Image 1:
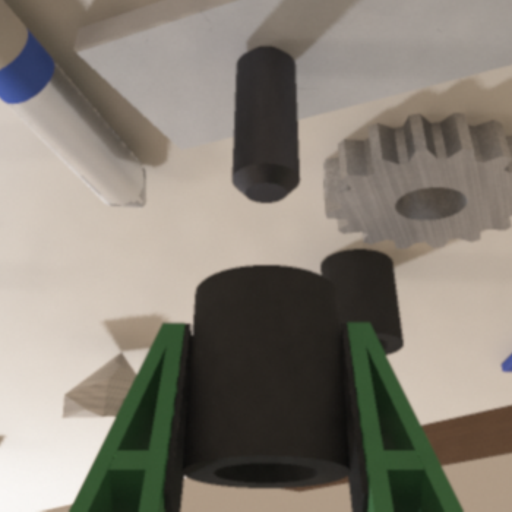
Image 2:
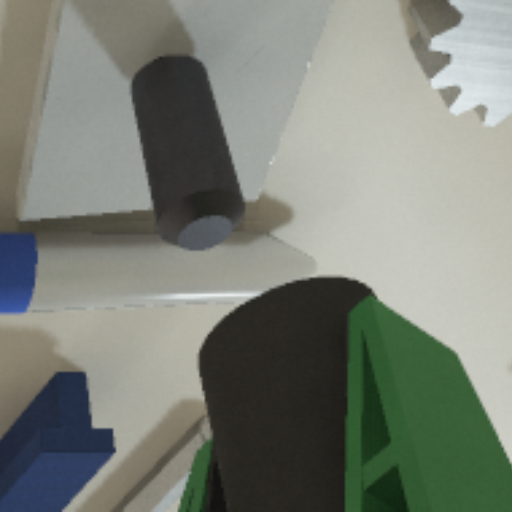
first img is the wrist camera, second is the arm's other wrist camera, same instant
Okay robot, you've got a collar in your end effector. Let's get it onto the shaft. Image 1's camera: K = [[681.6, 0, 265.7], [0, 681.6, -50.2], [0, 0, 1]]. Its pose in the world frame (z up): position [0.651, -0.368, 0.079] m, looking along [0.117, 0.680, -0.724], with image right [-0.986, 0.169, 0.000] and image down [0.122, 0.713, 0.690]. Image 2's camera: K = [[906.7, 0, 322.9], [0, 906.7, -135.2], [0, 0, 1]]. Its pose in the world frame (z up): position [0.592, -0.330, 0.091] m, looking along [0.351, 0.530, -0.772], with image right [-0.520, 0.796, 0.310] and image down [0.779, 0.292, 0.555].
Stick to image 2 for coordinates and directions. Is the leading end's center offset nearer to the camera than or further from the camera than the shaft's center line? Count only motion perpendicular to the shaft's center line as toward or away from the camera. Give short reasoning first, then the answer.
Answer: Image 2: leading end at (289, 332), shaft at (205, 233)
Image 1: leading end at (266, 292), shaft at (266, 193)
Let g be the gap along the axis, d the offset away from image 2's camera, and s the offset to the right in image 2
s ≈ 6.0 mm
In image 2 it looks 12.5 mm out along the axis: 0.84 g + 0.54 d - 0.02 s = 12.5
In image 1 it looks 0.0 mm across the axis (right is positive): -0.67 d + 0.74 s = 0.0
Solving: g = 10.8 mm, d = 6.6 mm
=> further
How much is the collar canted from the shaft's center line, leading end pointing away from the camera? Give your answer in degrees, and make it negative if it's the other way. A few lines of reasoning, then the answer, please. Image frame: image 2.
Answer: If it were straight, the collar would be seen about 64° from end-on
It's seen about 64° from end-on
Its back end leans 64 - 64 = 0°
=> 0
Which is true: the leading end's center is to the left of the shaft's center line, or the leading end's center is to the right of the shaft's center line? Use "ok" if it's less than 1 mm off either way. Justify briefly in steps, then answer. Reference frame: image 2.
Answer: Leading end at (289, 332), shaft at (205, 233)
Gap along the axis ≈ 10.6 mm
Pushed straight on, it lands at (264, 247)
Its miss has a component of 53.1 px to the right
Scale that way ≈ 8.81 px/mm
Offset = 53.1 / 8.81 = 6.0 mm
=> right
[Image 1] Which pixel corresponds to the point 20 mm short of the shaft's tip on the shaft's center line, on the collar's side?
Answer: (266, 343)
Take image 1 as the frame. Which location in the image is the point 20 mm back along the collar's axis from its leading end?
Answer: (266, 462)
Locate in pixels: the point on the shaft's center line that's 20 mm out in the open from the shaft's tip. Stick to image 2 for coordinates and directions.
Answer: (249, 414)
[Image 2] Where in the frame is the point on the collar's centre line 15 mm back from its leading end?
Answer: (332, 479)
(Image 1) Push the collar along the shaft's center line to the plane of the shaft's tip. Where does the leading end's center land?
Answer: (266, 220)
